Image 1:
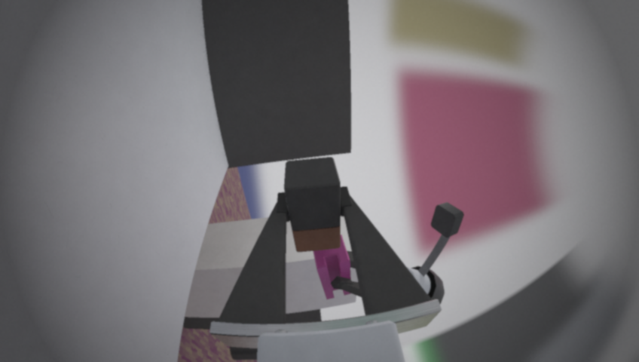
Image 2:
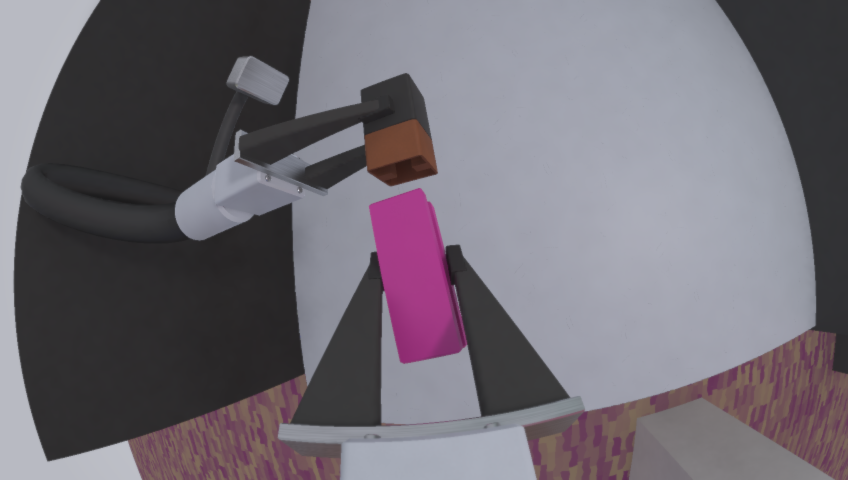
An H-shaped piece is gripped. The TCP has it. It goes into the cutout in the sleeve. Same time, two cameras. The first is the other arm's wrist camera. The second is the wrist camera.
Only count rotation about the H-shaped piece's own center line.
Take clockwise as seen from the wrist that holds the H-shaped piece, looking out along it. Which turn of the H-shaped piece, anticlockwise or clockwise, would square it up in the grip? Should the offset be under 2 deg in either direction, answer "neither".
clockwise

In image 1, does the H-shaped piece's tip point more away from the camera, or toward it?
toward
